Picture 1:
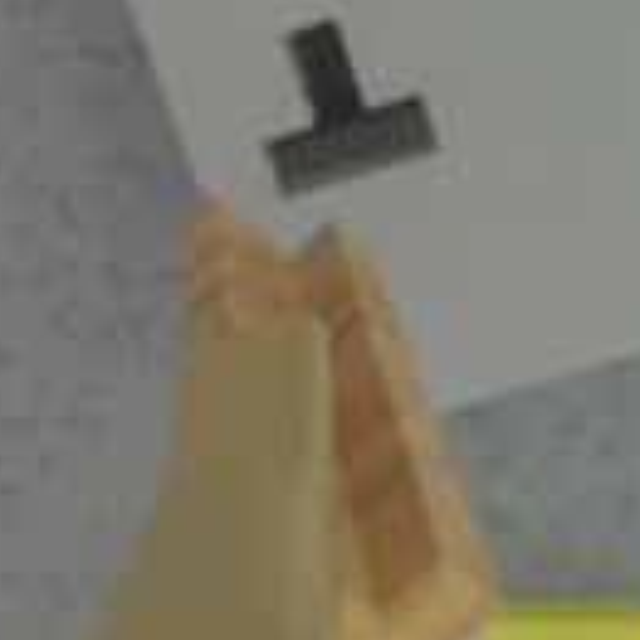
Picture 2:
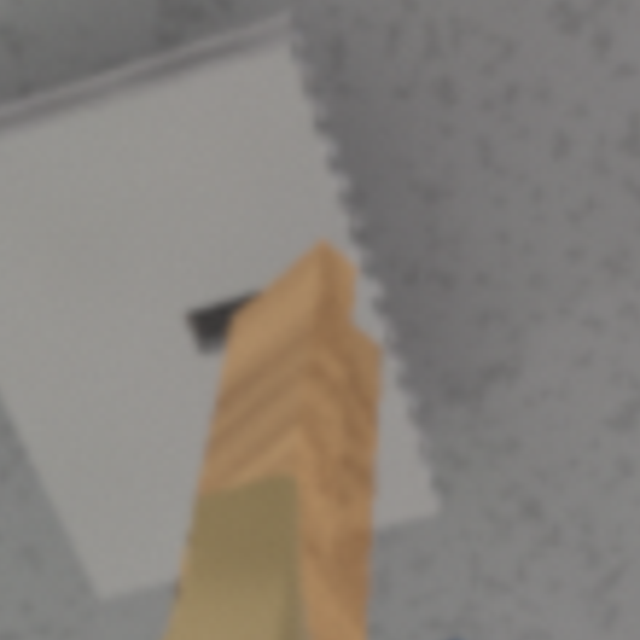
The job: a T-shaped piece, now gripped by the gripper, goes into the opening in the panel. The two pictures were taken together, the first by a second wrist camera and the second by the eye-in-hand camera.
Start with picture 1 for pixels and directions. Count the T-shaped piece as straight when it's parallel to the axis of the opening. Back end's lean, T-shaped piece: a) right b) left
a
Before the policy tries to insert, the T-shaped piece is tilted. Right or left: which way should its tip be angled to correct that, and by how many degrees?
Right, 4 degrees
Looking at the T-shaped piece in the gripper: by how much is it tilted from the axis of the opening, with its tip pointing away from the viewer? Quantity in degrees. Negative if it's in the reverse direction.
6
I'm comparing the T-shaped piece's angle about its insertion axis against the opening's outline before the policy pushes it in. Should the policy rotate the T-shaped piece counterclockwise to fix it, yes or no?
No.
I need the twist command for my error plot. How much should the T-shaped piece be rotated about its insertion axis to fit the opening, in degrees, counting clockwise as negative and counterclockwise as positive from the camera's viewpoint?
-28°
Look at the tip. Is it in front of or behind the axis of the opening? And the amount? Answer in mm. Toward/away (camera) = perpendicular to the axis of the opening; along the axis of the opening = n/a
behind, 13.6 mm
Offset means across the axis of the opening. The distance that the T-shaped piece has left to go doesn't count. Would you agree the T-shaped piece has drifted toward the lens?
No
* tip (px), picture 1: x=256, y=257
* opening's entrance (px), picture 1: x=335, y=102
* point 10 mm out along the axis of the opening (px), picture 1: x=338, y=129
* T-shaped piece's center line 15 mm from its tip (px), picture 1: x=264, y=298
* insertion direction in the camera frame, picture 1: [-0.03, -0.46, 0.89]
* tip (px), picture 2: x=324, y=315
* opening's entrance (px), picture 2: x=264, y=350
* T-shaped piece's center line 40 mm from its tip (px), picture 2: x=305, y=474
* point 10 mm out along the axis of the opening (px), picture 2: x=262, y=378
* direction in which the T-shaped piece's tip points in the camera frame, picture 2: [0.08, -0.63, 0.77]
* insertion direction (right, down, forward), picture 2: [0.02, -0.55, 0.83]
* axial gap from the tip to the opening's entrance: 15.9 mm
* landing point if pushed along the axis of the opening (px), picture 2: x=325, y=273
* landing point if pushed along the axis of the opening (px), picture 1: x=256, y=207
